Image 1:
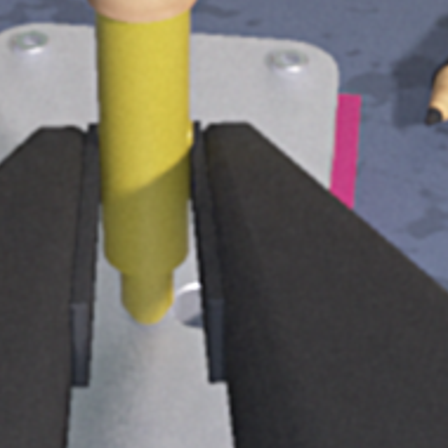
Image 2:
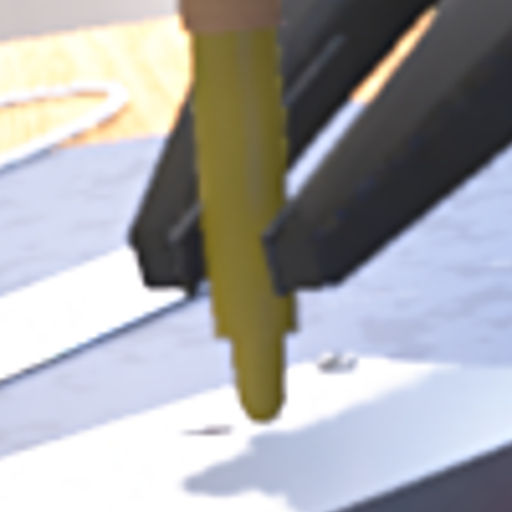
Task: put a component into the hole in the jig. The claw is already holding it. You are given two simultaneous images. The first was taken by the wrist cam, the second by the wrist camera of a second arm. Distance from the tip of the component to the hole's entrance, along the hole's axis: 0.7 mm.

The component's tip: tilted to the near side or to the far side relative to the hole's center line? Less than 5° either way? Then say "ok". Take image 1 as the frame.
ok
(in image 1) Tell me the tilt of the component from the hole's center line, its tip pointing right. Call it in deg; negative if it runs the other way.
0
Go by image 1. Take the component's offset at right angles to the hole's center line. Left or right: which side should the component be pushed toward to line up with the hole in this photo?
right
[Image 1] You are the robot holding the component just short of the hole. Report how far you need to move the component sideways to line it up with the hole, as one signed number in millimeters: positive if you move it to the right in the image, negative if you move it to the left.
+5 mm
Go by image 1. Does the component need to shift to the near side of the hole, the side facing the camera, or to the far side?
far
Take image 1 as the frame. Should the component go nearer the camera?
No
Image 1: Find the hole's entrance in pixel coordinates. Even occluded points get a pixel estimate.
[202, 306]
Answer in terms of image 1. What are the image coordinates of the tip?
[147, 313]
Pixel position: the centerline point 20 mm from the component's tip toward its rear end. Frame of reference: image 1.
[144, 139]
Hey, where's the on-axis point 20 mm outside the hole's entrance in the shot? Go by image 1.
[202, 134]
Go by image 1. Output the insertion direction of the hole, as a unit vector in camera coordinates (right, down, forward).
[-0.01, 0.84, 0.54]
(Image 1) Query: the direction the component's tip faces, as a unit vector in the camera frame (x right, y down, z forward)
[-0.01, 0.84, 0.54]
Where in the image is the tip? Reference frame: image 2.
[264, 421]
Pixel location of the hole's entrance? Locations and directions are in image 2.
[206, 431]
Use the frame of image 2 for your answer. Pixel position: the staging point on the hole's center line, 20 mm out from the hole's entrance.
[188, 209]
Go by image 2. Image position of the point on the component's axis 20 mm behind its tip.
[245, 198]
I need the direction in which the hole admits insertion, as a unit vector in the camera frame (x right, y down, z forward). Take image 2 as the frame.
[0.08, 0.98, 0.17]
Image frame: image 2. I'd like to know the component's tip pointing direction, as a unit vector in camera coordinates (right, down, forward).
[0.08, 0.98, 0.17]
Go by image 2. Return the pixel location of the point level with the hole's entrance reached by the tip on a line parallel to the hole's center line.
[264, 428]
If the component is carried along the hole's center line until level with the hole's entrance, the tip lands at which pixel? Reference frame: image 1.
[147, 318]
